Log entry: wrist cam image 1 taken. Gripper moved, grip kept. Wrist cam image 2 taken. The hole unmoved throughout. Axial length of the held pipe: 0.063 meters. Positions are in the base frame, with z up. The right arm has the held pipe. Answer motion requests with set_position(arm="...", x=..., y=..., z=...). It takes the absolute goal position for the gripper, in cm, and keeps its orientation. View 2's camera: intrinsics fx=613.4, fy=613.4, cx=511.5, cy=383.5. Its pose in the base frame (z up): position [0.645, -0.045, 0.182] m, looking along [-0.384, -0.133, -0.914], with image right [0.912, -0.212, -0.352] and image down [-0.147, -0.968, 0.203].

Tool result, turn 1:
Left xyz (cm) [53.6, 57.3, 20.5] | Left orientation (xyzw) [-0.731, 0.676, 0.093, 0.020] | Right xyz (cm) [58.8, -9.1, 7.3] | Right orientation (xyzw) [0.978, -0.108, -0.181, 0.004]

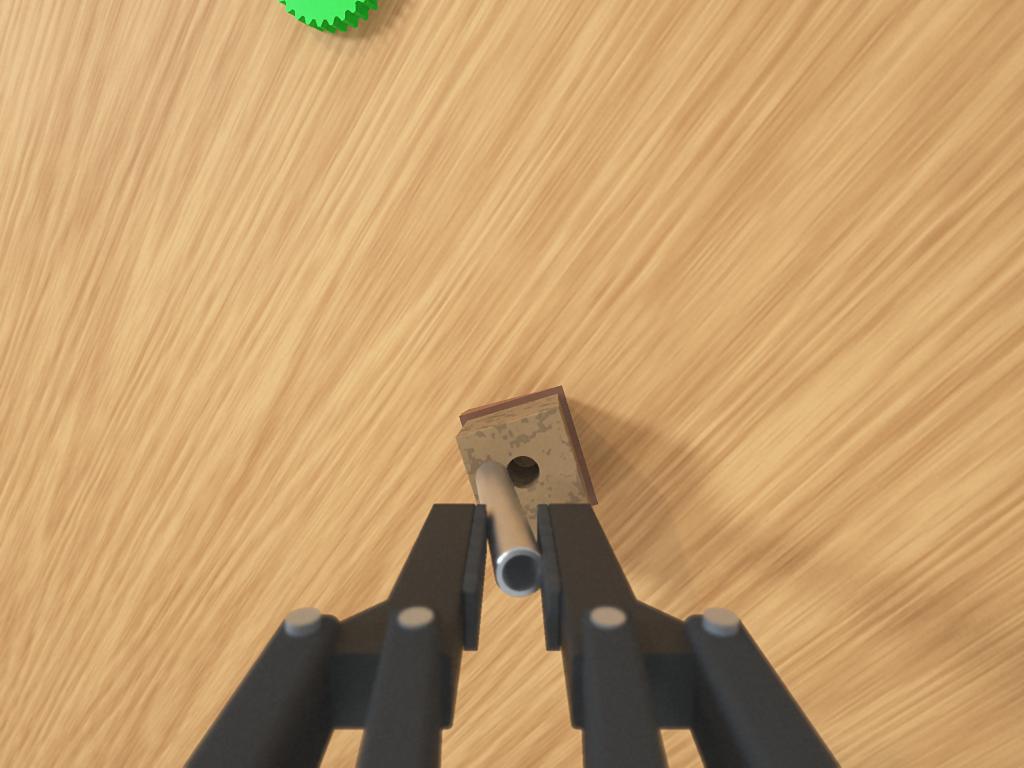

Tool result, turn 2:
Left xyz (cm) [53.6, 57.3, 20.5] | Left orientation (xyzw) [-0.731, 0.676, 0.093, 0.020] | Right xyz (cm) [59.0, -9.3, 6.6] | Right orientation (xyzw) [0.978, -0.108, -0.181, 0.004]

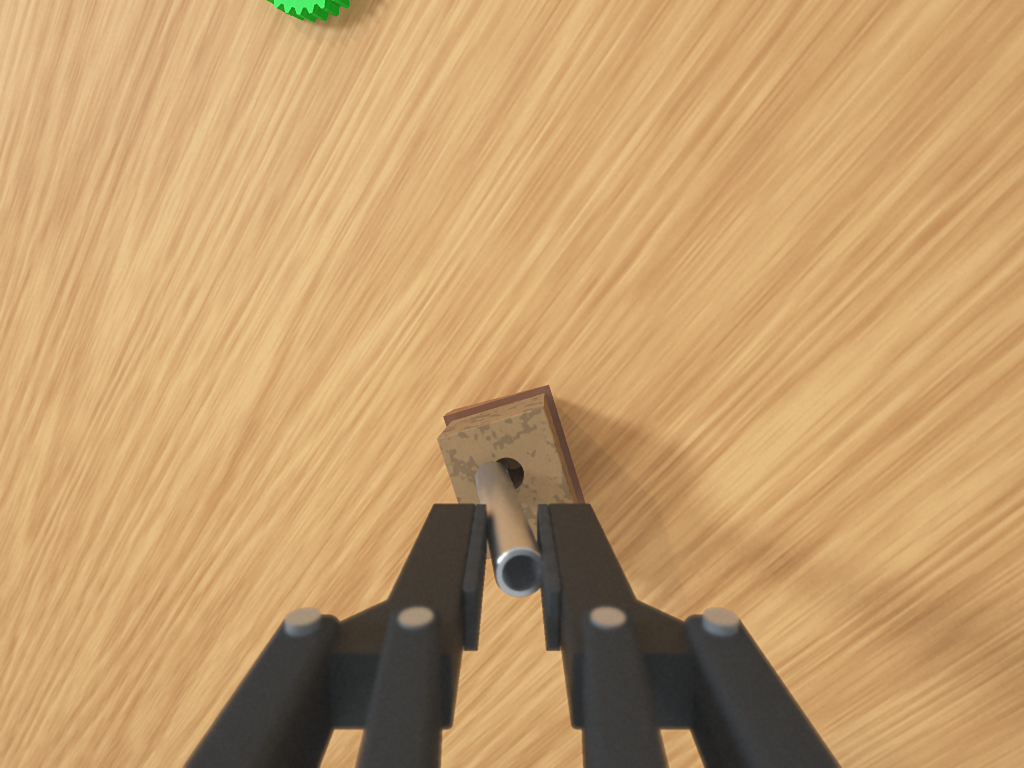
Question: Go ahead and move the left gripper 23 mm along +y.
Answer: set_position(arm="left", x=53.6, y=59.6, z=20.5)

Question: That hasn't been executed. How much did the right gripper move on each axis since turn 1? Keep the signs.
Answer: [0.2, -0.2, -0.7]
